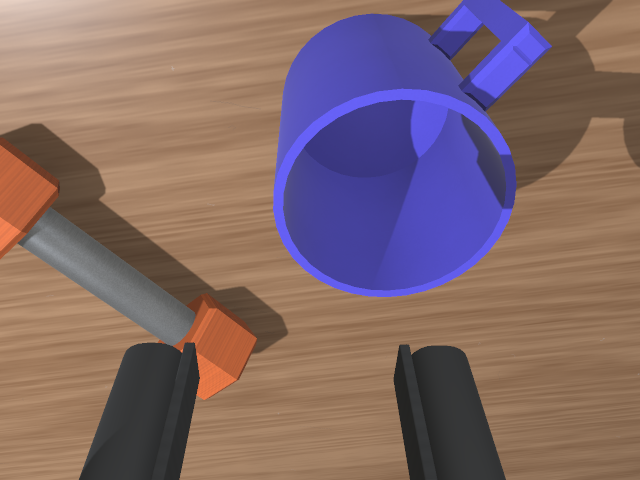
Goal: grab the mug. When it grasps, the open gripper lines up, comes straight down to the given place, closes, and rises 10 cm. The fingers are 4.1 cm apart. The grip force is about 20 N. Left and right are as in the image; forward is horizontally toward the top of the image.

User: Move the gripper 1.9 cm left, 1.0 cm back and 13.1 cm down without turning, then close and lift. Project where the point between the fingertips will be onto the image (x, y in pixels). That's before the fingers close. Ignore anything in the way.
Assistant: (256, 135)

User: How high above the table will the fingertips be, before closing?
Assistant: 4.8 cm

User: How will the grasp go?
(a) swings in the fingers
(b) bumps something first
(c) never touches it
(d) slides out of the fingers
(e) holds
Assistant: e

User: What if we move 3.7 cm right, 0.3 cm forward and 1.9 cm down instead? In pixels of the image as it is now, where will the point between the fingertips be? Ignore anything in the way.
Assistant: (457, 287)

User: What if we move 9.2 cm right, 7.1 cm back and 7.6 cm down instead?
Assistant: (532, 331)

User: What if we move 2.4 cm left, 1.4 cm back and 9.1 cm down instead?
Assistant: (234, 195)
